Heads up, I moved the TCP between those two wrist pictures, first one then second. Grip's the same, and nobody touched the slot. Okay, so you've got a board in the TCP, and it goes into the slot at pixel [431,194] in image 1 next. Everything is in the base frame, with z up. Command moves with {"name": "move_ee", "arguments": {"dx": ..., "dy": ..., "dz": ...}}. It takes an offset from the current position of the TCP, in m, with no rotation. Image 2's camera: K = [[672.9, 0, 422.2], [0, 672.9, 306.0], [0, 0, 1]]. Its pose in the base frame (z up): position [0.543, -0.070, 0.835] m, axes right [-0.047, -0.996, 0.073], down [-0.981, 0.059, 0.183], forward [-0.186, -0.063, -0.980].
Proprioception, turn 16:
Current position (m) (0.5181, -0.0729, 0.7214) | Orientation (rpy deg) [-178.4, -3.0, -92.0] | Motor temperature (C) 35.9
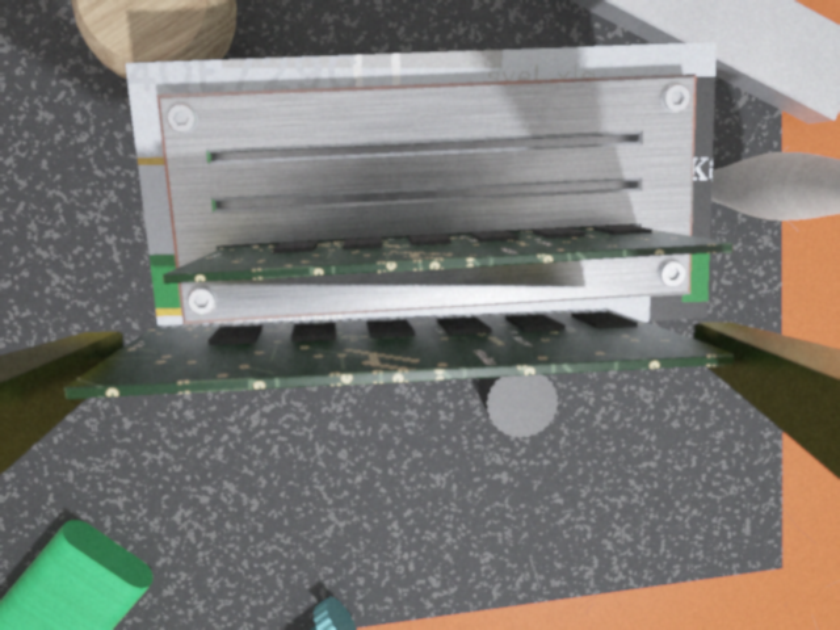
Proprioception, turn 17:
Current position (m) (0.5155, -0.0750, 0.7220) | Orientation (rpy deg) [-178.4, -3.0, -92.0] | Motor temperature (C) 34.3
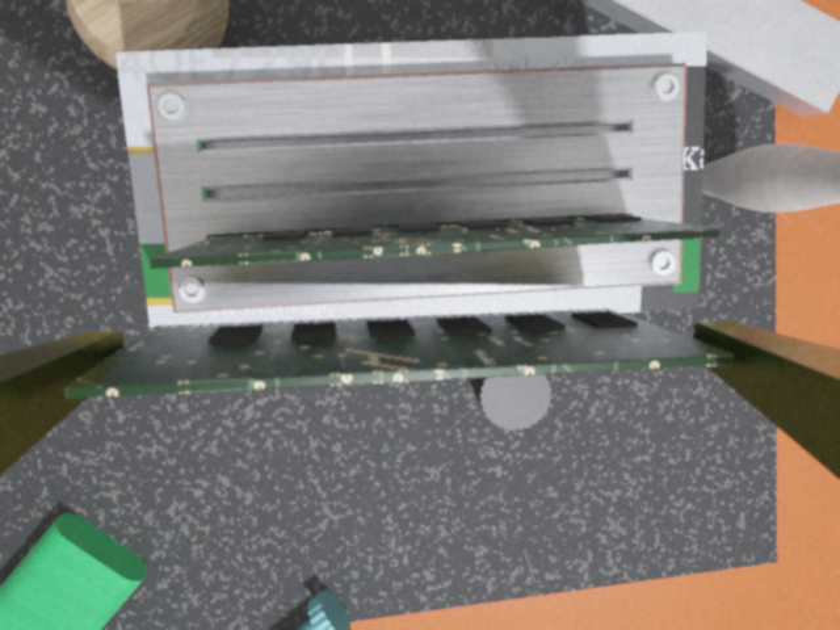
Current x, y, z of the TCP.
(0.5155, -0.0750, 0.7220)

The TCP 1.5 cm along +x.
{"name": "move_ee", "arguments": {"dx": 0.0150, "dy": 0.0000, "dz": 0.0000}}

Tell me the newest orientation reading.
[-178.4, -3.0, -92.0]

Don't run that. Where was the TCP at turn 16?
(0.5181, -0.0729, 0.7214)
